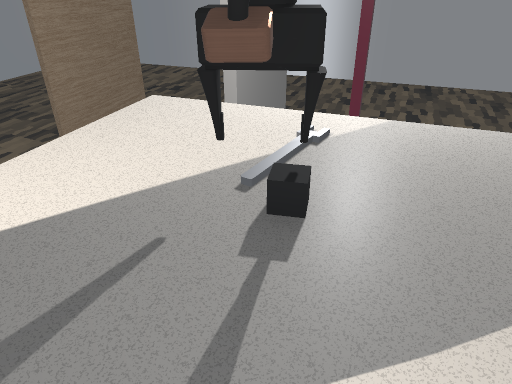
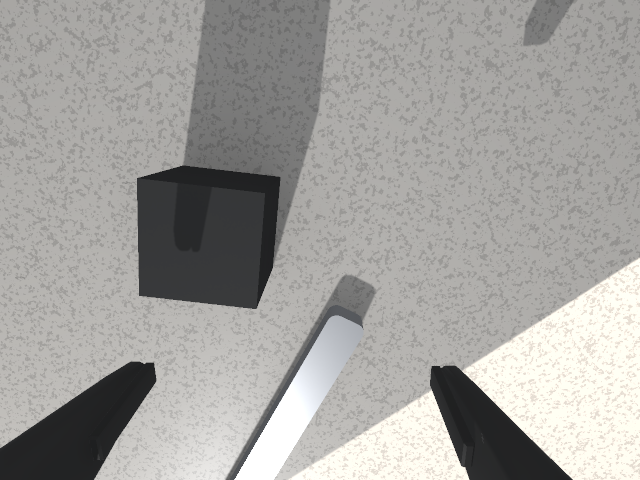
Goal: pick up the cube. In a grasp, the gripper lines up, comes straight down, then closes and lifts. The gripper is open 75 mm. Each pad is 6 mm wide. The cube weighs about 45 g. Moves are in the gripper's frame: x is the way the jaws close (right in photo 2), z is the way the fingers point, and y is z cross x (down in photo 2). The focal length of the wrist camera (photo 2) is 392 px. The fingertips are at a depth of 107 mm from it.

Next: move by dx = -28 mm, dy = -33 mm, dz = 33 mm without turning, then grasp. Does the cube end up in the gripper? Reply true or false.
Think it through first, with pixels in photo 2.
Open fingertips: (103, 224) and (327, 225)
Their height above the table: 22 mm
Way in: clear.
The fingers overlap it by 15 mm from their tips.
Width at the pads: 37 mm
Once gripped, the pads press on it about 5° from head-on.
Weight: about 45 g
Center of mass: (216, 230), 3 mm horizontally from the middle of where it's gripped
The pads can hold that.
Answer: true

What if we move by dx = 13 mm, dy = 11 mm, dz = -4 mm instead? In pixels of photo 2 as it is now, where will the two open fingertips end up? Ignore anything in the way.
(202, 417) and (481, 421)

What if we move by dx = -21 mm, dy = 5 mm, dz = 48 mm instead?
(156, 307) and (345, 309)

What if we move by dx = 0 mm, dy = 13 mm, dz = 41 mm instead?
(205, 335) and (401, 337)

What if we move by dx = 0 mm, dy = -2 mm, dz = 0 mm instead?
(155, 364) and (430, 368)
